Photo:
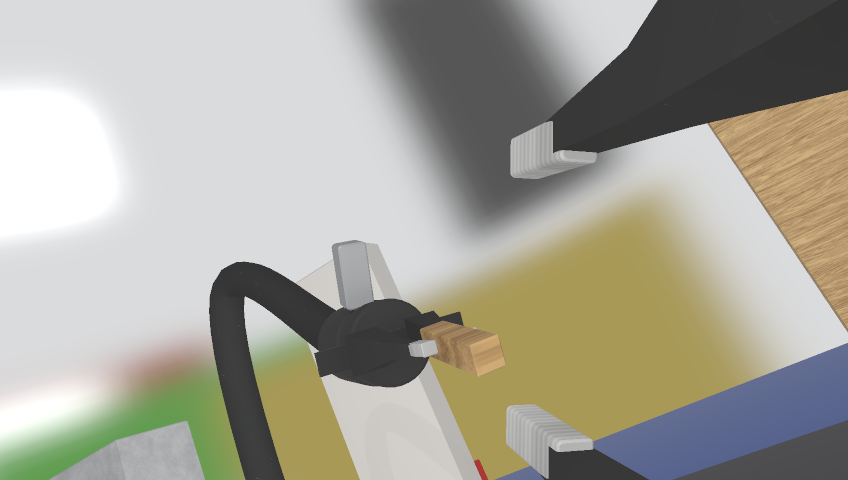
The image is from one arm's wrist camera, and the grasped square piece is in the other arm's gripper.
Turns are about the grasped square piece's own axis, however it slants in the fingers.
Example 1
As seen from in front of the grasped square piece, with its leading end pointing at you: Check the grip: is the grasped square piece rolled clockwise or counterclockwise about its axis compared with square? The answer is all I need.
counterclockwise
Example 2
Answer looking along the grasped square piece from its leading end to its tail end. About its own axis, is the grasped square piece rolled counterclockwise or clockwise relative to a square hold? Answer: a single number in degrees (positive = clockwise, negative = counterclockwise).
-4
